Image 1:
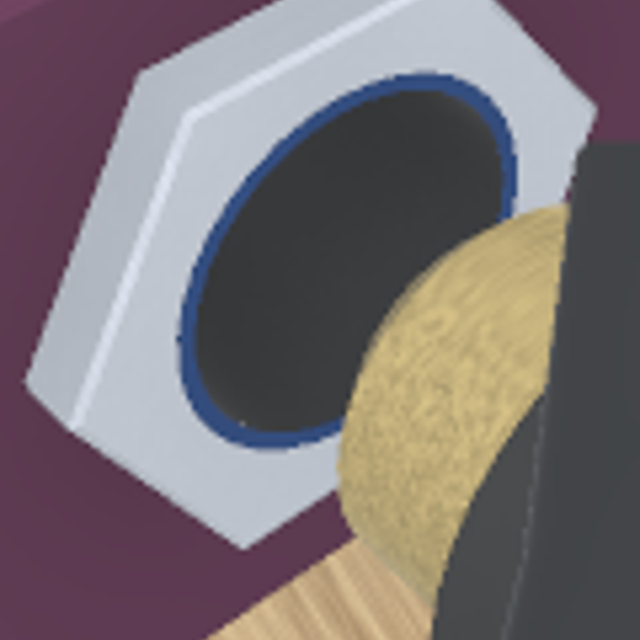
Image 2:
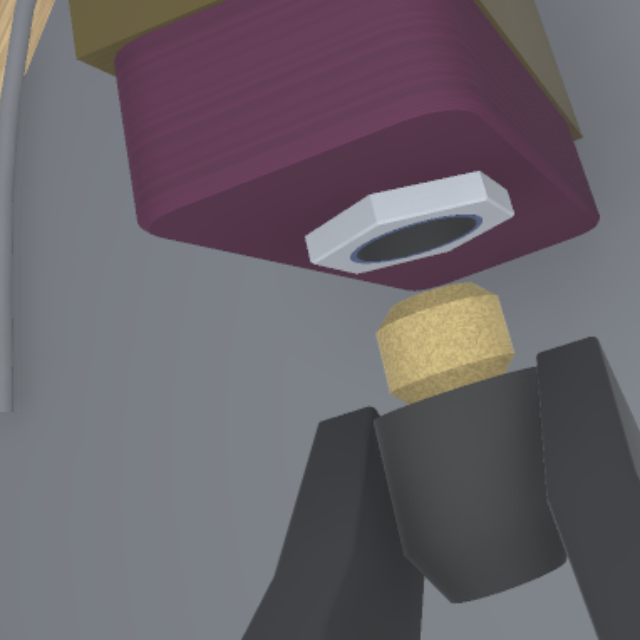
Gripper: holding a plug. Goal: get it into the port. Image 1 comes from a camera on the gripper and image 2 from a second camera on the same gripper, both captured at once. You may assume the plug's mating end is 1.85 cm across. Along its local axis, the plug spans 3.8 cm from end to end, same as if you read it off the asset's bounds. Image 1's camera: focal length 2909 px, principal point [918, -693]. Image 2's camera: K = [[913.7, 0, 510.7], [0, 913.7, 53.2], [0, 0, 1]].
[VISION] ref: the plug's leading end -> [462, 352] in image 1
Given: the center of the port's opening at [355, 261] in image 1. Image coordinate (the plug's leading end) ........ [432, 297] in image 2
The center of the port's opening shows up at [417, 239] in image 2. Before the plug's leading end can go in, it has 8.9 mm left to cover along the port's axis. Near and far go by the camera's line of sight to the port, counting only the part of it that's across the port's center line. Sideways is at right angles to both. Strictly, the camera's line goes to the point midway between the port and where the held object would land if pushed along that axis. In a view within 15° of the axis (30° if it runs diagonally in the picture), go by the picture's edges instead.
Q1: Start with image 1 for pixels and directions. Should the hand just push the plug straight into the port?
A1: Yes. It's lined up and straight, so push it straight in.
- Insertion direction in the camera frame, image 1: [-0.71, -0.29, 0.64]
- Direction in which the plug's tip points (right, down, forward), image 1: [-0.71, -0.29, 0.64]
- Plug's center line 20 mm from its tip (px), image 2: [470, 437]
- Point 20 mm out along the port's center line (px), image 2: [453, 373]
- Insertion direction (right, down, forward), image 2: [-0.29, -0.88, 0.38]
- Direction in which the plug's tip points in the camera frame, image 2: [-0.29, -0.88, 0.38]
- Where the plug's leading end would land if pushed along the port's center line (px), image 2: [417, 239]
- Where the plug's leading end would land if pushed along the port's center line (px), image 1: [355, 261]
